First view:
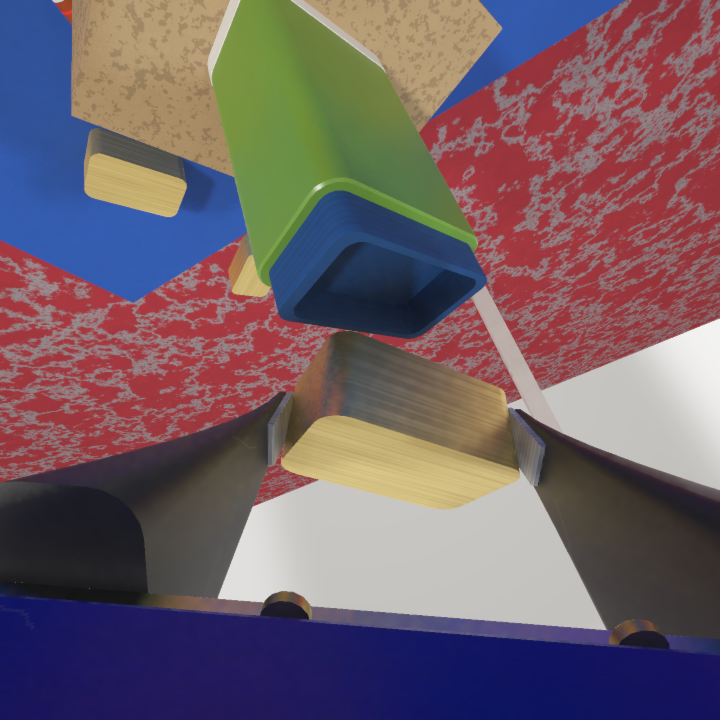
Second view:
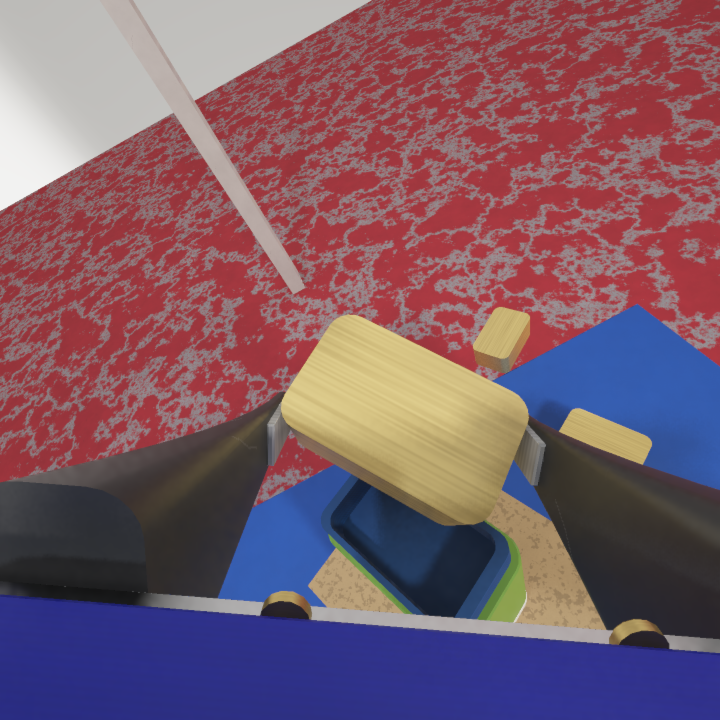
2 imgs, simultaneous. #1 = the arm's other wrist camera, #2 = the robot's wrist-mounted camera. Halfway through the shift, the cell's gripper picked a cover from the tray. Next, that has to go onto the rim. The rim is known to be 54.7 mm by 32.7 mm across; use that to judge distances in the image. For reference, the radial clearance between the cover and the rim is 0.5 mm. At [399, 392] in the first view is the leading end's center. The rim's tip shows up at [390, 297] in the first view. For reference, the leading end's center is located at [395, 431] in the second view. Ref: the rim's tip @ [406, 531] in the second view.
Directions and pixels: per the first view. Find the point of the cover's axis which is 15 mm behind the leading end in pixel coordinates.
[398, 436]

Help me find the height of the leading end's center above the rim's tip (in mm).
17 mm

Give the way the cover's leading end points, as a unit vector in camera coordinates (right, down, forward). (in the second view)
[-0.01, 0.38, 0.92]

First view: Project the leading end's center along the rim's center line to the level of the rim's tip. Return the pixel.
[381, 344]

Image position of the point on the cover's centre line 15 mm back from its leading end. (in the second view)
[400, 419]

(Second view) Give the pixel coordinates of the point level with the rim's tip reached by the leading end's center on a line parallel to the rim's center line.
[408, 452]

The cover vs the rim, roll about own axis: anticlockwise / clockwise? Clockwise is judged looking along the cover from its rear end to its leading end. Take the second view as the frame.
Anticlockwise

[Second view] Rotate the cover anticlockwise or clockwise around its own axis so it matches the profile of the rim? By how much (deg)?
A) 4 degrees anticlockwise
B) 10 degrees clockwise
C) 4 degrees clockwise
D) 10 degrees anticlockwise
B

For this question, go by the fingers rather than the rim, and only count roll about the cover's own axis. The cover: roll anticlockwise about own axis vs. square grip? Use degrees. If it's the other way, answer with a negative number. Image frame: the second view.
-25

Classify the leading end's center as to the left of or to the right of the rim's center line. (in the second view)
Right

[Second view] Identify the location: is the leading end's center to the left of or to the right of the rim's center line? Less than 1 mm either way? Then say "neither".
Right

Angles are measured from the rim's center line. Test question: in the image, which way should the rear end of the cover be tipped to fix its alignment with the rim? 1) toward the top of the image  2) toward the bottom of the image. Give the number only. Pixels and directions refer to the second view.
1

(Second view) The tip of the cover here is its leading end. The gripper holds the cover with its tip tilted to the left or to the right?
The tip is tilted to the left.

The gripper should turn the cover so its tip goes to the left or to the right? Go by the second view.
So the tip goes to the right.

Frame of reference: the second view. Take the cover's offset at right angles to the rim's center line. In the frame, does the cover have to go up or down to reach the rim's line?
It has to go down in the frame.

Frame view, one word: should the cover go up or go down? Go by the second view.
down

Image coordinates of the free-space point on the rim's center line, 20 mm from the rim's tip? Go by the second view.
[388, 513]

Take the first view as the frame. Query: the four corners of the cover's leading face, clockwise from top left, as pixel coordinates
[337, 323], [514, 392], [442, 440], [290, 392]
